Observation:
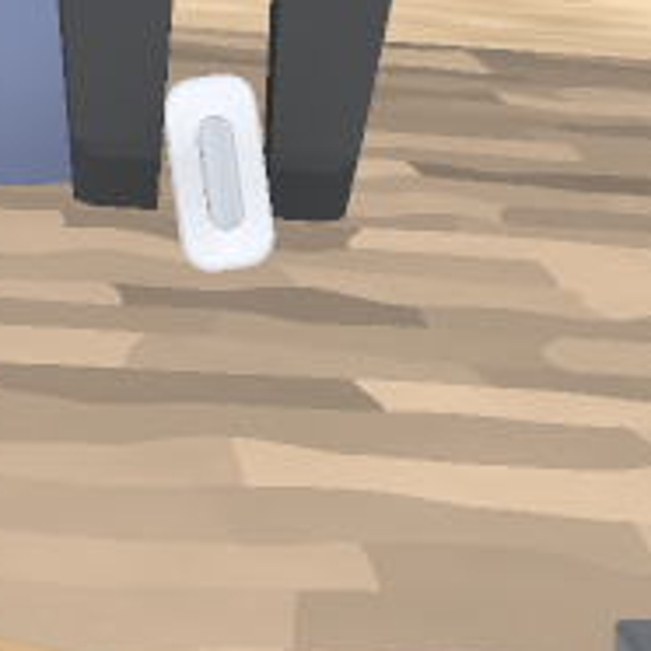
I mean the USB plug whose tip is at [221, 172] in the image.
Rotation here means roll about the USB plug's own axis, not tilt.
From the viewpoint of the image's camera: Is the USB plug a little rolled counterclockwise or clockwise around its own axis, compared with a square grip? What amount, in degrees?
12° counterclockwise
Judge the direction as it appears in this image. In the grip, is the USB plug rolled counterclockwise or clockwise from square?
counterclockwise
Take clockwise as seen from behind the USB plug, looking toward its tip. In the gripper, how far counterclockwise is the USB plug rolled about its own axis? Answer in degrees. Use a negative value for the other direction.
-12
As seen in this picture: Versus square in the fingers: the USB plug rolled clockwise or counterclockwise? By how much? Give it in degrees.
12° counterclockwise
